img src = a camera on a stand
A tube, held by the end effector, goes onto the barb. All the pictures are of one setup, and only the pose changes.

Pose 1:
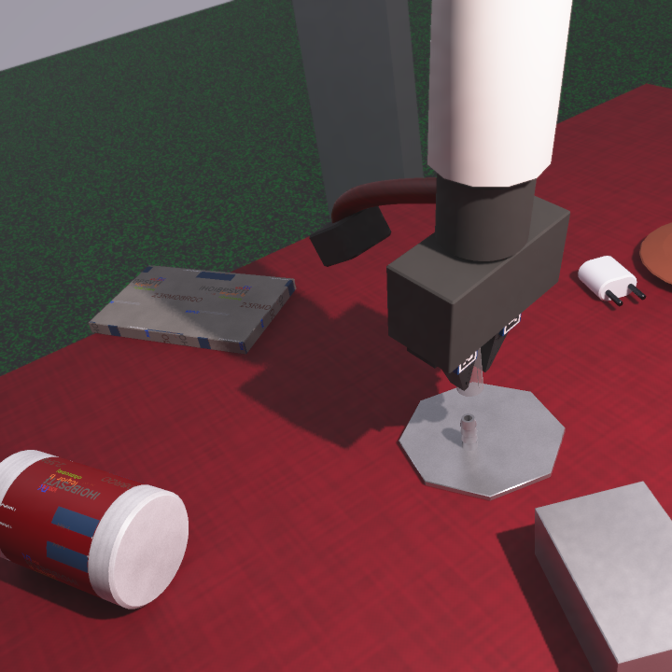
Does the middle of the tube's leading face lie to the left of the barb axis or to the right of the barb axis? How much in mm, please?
2.5 mm right
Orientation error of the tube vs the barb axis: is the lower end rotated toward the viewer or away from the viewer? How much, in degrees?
2 degrees away
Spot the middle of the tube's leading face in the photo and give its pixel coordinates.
x=470, y=387
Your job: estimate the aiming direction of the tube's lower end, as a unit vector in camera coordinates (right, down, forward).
[0.18, 0.78, 0.61]
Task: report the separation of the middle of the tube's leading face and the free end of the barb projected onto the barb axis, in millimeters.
17.8

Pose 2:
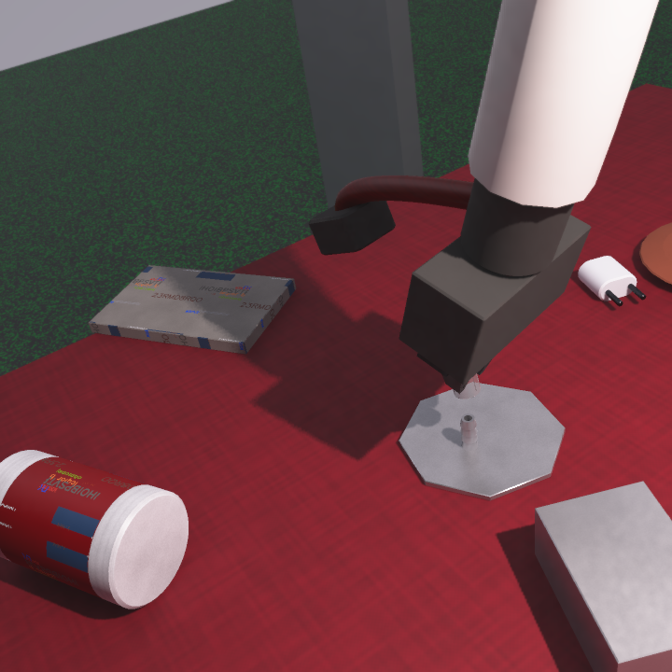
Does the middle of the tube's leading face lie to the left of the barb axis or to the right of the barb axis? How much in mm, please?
0.8 mm right
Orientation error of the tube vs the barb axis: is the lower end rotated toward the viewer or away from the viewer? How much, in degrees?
6 degrees toward
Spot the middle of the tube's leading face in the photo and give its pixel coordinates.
x=467, y=391
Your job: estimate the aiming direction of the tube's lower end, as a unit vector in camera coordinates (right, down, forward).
[0.30, 0.83, 0.47]
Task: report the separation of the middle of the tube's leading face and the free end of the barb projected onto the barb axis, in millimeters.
20.2

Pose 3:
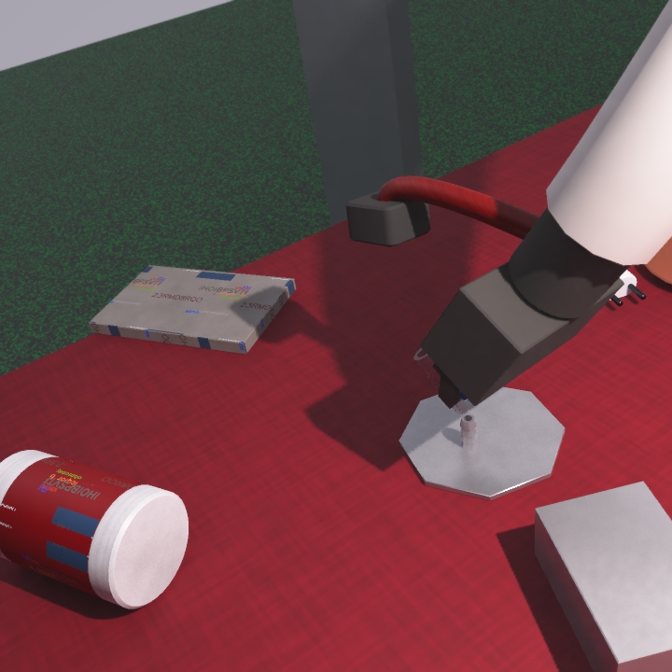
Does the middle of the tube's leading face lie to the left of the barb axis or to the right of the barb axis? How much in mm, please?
0.0 mm
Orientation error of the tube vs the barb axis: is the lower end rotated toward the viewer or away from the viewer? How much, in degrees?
12 degrees toward
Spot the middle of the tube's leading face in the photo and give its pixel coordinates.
x=467, y=405
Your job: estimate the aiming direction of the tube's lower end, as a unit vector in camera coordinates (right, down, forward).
[0.61, 0.74, 0.27]
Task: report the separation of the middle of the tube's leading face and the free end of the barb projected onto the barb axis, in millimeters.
10.7

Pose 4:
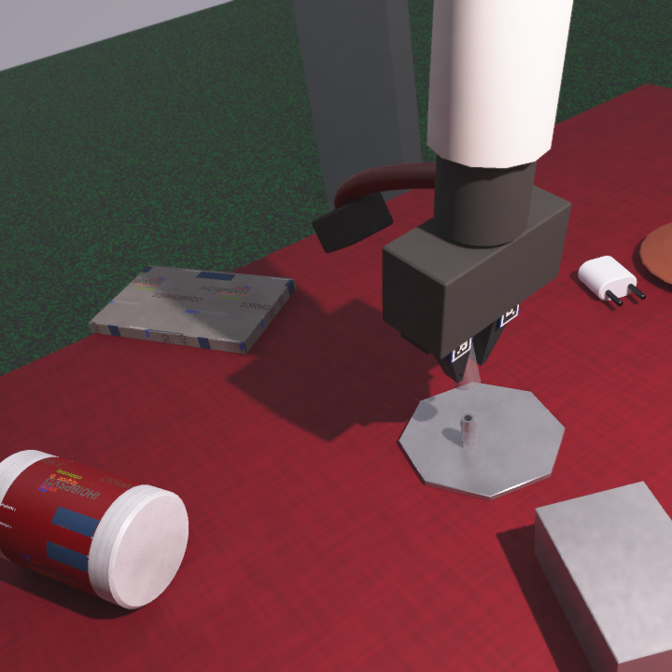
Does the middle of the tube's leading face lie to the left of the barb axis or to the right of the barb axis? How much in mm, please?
1.0 mm right
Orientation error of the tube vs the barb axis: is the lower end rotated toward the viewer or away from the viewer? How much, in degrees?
12 degrees toward
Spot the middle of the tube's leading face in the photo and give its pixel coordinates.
x=467, y=383
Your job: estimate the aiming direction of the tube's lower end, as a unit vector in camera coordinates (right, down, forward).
[0.26, 0.89, 0.38]
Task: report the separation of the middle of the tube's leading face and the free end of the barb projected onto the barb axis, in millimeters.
24.8

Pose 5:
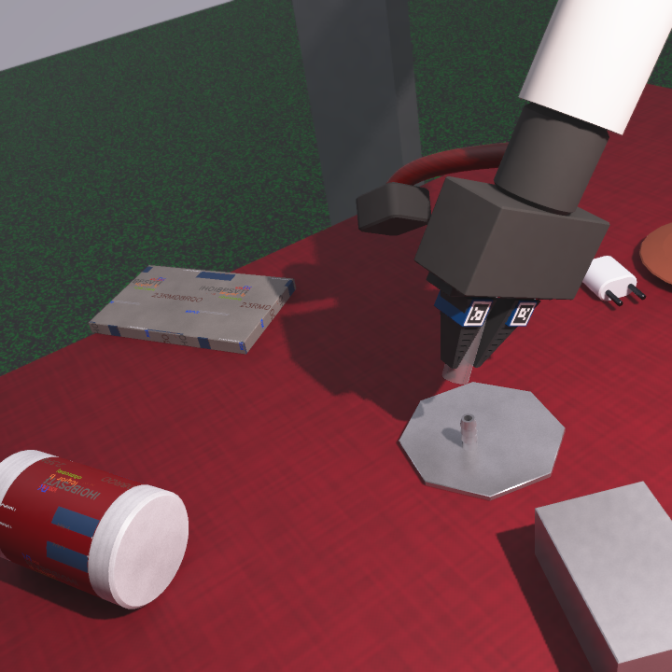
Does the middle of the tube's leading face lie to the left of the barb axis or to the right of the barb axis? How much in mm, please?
6.3 mm left
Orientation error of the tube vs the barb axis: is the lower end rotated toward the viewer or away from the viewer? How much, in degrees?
22 degrees toward
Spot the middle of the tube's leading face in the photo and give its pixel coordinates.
x=454, y=379
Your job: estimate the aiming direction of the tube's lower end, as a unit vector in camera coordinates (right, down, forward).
[-0.22, 0.93, 0.29]
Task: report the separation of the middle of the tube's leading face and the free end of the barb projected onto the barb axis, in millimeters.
29.4

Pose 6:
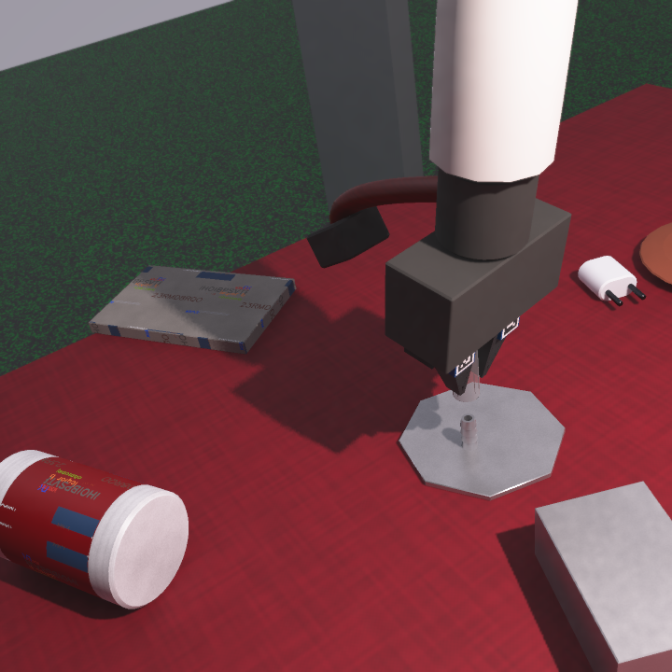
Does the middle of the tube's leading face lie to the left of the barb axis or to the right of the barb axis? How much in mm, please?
0.0 mm
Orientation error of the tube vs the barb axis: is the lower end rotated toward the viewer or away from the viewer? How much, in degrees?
0 degrees
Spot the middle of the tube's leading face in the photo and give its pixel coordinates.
x=466, y=393
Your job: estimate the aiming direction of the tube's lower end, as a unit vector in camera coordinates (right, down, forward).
[0.15, 0.80, 0.58]
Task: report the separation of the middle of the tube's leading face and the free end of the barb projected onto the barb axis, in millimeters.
20.1

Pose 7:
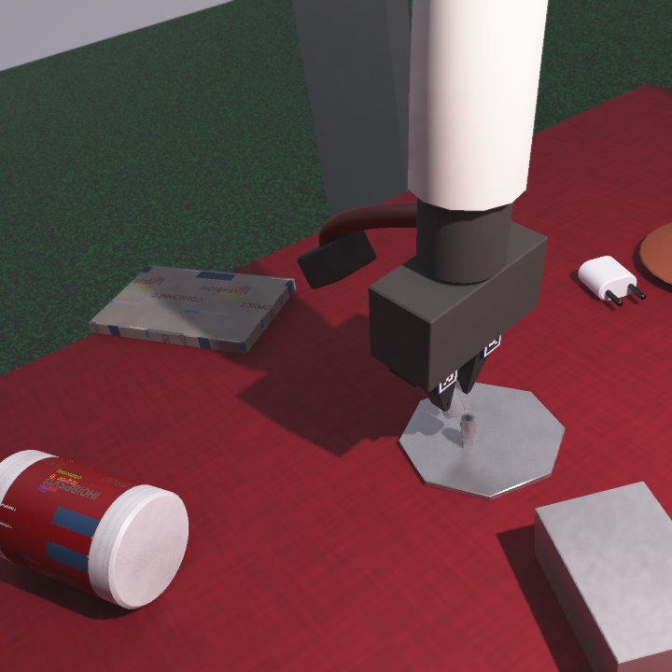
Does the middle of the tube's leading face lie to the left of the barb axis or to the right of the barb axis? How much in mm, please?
6.6 mm left
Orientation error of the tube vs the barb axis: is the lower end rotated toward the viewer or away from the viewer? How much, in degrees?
21 degrees toward
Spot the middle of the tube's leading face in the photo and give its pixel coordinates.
x=456, y=412
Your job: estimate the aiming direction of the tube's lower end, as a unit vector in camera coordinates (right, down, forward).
[0.40, 0.89, 0.20]
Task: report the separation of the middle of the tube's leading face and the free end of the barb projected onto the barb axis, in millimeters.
3.7

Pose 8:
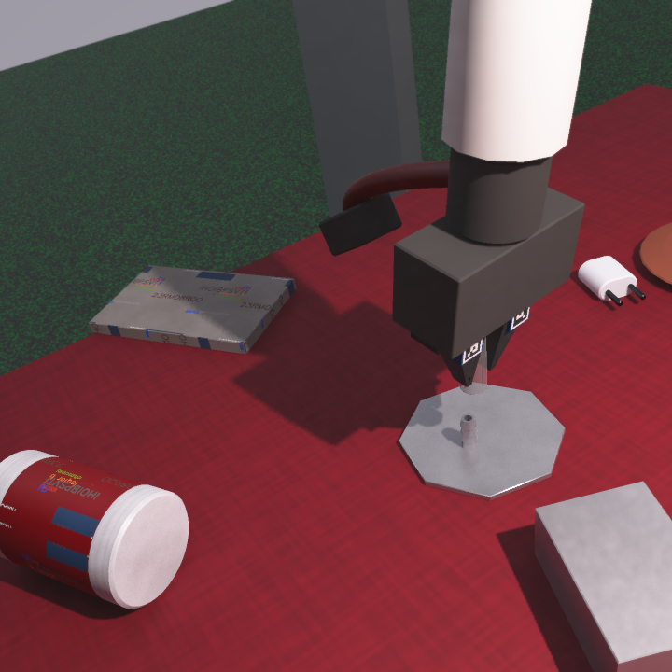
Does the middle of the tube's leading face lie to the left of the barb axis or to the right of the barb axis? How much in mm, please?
4.6 mm right
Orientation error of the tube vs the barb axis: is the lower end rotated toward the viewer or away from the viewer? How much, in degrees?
2 degrees toward
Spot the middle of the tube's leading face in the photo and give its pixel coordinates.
x=473, y=386
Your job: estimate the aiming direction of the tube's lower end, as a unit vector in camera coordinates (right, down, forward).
[0.13, 0.82, 0.56]
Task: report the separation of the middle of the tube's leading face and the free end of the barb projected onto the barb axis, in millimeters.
26.5
